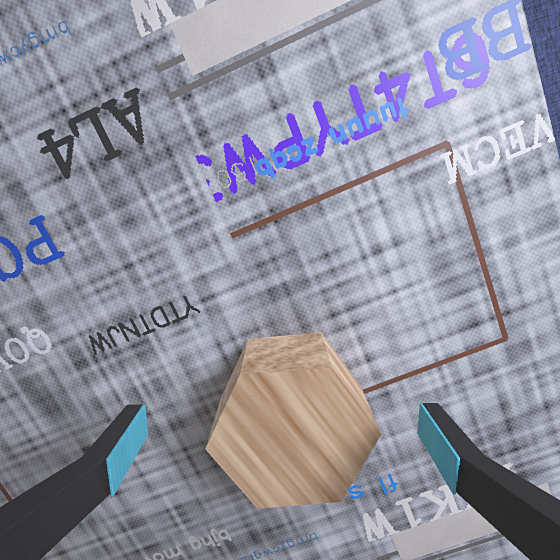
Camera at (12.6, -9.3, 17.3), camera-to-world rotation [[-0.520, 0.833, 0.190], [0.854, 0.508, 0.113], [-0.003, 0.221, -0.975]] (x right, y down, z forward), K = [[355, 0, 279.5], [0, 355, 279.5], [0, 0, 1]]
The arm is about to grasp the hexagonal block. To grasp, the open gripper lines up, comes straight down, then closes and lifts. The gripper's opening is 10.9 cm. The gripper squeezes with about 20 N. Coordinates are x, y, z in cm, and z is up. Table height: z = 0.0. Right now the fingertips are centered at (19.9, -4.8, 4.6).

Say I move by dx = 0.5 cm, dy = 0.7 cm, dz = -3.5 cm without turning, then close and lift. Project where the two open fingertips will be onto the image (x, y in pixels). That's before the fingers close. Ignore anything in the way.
(181, 391) and (398, 390)

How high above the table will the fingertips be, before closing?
1.1 cm

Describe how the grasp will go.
It's held firmly, and lifts cleanly.
